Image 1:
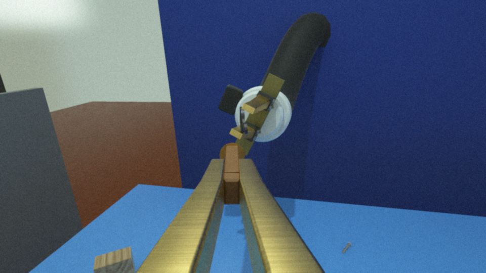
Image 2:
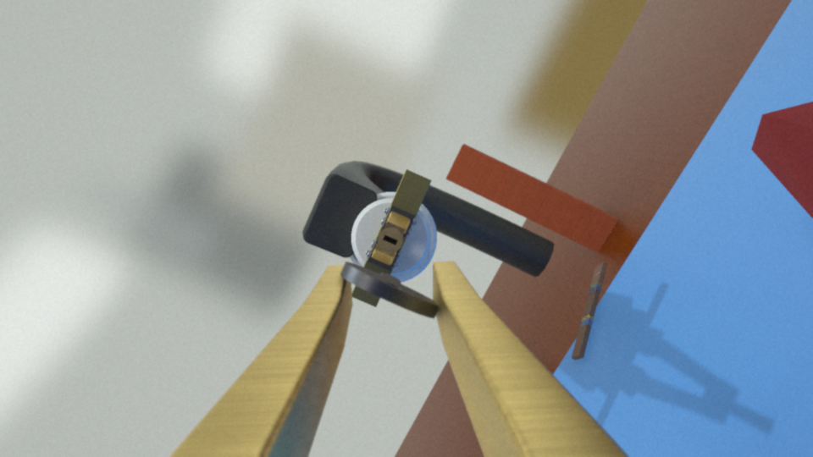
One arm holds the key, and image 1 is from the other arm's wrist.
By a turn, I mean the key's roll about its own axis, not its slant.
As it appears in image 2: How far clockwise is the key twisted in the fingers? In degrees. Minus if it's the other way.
+26.5

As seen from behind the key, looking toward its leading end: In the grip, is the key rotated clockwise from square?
yes

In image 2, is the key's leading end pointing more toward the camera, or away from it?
away

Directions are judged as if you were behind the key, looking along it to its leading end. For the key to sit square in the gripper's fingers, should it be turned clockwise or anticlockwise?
anticlockwise

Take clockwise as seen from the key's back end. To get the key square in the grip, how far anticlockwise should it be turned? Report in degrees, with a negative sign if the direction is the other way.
+26.5
